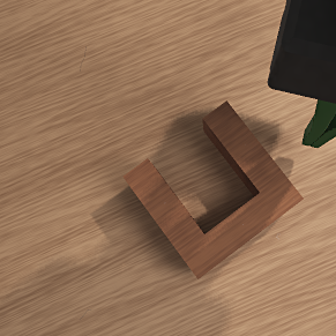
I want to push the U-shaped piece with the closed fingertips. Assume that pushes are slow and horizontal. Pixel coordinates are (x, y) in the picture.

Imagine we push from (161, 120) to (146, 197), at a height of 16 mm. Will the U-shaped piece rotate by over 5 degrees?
Yes
